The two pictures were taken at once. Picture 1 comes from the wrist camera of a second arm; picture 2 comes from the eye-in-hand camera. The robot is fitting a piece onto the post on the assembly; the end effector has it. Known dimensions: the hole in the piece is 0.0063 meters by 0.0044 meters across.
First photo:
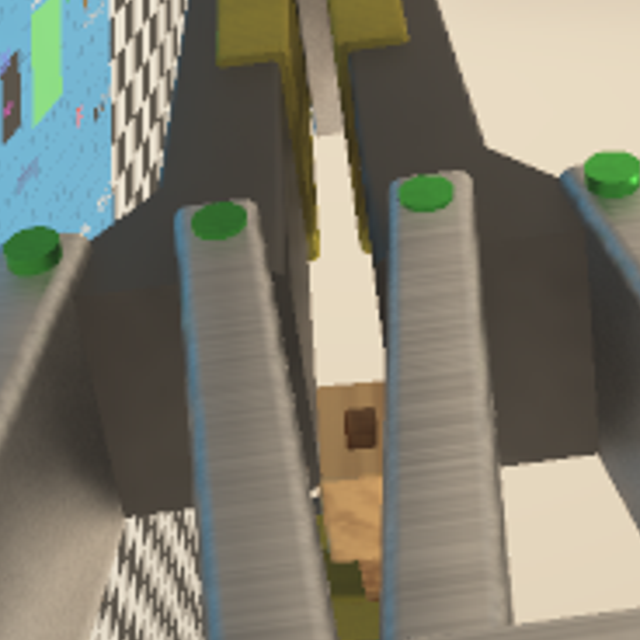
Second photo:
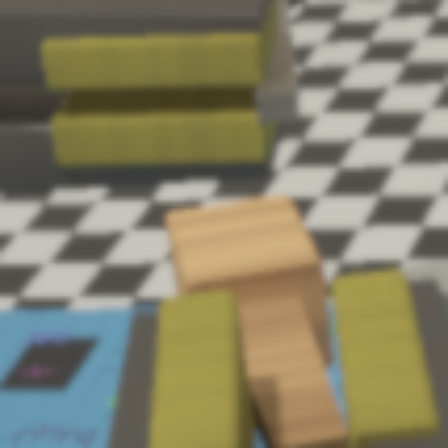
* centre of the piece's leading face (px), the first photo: (361, 428)
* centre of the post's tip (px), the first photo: (329, 119)
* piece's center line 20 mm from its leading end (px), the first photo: (372, 506)
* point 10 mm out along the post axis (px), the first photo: (338, 181)
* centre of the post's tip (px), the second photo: (278, 107)
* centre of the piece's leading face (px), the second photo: (234, 253)
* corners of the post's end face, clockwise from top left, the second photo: (256, 95), (298, 92), (300, 120), (257, 122)
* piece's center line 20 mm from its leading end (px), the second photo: (260, 322)
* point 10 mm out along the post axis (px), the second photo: (280, 130)
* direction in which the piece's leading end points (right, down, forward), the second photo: [-0.20, -0.40, 0.90]
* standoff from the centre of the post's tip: 48 mm
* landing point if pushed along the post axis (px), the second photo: (232, 121)
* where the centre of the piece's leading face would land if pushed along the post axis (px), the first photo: (320, 154)
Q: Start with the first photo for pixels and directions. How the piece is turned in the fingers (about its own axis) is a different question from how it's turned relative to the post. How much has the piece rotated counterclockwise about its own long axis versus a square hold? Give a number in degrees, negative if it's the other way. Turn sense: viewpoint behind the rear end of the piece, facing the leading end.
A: 0
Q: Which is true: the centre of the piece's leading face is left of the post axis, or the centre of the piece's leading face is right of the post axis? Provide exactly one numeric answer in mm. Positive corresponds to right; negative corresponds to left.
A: -2
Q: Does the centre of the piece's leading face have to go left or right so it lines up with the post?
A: right
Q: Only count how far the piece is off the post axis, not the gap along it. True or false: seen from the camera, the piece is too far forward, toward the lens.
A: True
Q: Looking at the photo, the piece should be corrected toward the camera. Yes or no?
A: No
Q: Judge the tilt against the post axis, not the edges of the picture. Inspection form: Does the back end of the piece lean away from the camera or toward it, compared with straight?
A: The back end leans 8° away from the camera.
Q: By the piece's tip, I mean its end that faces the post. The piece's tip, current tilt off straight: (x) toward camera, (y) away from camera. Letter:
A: x
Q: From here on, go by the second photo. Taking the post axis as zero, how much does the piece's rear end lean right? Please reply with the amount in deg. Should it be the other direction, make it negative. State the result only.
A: 8
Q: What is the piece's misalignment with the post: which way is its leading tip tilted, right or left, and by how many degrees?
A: Left, 8 degrees
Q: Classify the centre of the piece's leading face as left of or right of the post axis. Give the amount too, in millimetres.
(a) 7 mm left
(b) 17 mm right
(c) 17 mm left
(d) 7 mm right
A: a
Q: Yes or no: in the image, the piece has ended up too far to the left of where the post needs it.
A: Yes
